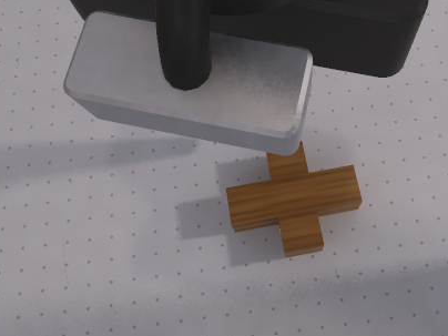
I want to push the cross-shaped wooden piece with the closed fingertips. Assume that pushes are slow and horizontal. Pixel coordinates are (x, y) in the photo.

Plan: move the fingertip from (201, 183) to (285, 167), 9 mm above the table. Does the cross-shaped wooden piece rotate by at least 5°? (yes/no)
yes
